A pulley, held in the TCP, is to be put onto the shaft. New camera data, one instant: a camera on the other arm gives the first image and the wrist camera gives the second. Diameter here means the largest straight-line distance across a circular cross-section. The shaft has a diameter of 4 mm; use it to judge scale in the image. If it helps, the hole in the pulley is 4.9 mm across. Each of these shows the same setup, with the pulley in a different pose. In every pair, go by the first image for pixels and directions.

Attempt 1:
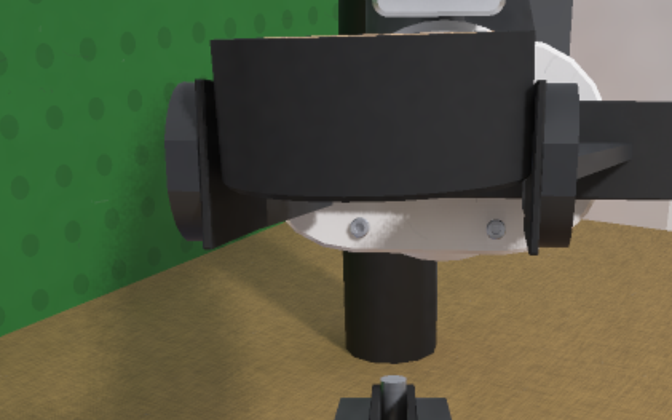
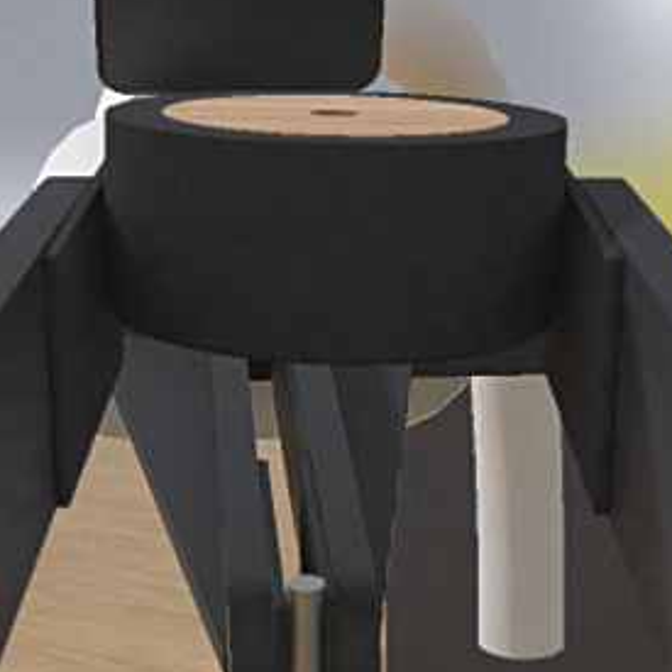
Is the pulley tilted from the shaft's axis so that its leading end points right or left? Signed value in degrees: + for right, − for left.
2
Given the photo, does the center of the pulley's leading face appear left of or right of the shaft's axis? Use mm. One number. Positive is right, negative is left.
-2
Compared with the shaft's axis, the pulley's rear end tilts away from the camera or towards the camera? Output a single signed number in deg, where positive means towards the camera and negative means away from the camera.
1
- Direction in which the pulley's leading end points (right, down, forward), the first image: [0.03, 0.92, 0.39]

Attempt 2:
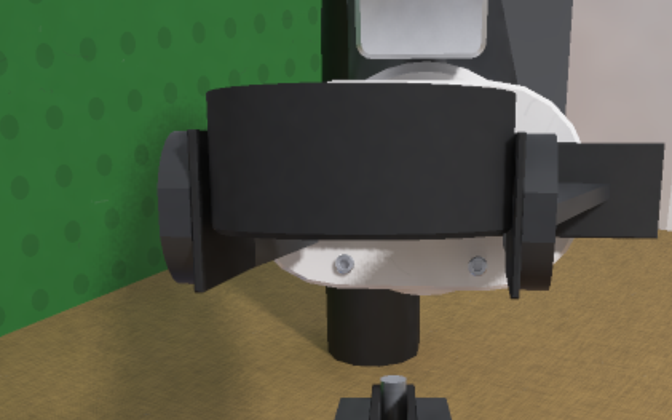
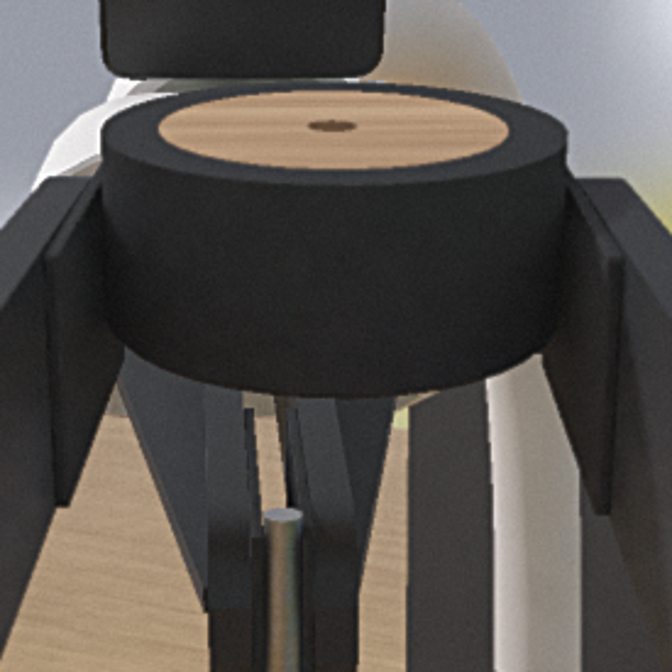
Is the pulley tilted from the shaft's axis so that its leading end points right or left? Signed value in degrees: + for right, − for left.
0
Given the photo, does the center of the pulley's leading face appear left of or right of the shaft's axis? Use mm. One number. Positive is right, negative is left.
-4
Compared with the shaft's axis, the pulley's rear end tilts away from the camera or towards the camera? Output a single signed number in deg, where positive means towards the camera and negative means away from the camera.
-6
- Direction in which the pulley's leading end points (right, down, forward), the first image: [0.00, 0.96, 0.27]

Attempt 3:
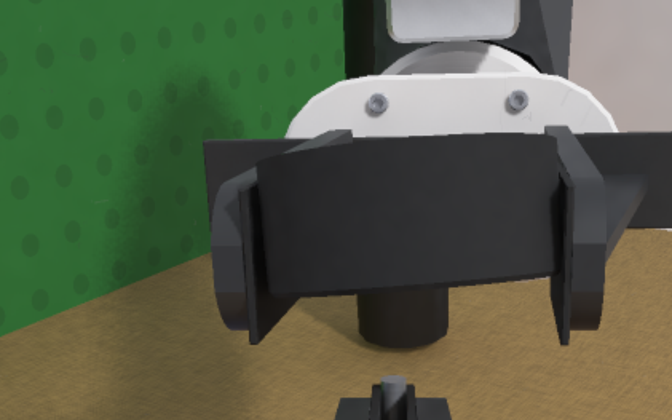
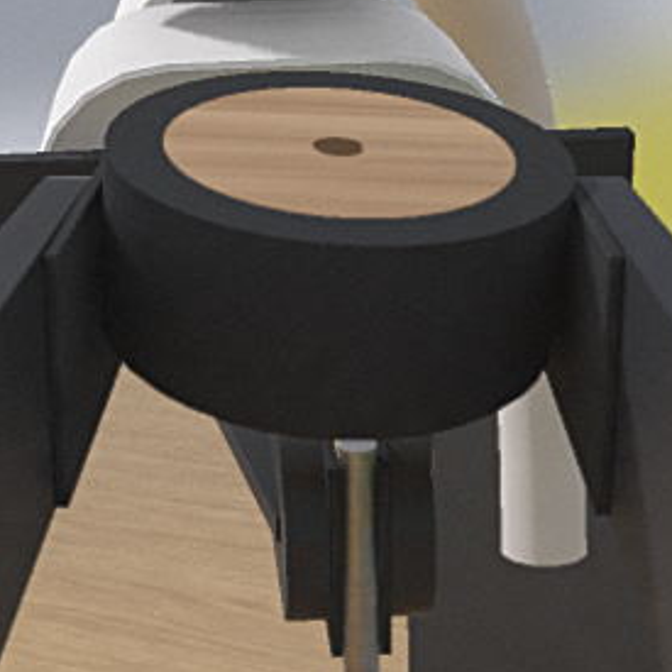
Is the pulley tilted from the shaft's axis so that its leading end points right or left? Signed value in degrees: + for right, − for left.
5
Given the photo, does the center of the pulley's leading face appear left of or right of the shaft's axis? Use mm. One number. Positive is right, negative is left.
3
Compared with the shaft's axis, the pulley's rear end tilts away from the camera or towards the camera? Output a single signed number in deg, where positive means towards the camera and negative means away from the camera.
-10
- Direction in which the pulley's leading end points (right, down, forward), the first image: [0.08, 0.98, 0.20]

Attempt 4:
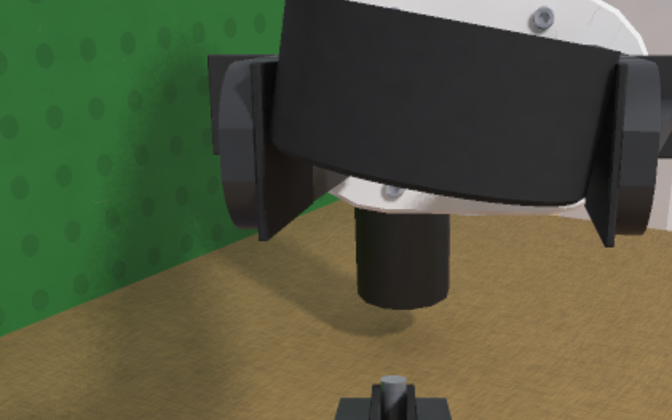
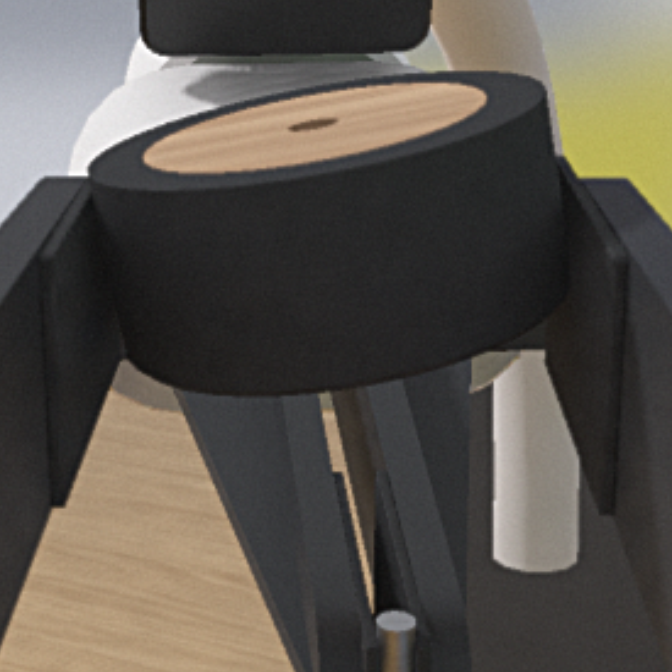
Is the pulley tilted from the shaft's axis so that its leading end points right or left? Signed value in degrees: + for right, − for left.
-10
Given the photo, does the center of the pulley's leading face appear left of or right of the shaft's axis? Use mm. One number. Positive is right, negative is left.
5
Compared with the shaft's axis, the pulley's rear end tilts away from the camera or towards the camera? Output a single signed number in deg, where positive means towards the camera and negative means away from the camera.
2
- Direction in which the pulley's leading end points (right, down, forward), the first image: [-0.17, 0.90, 0.39]
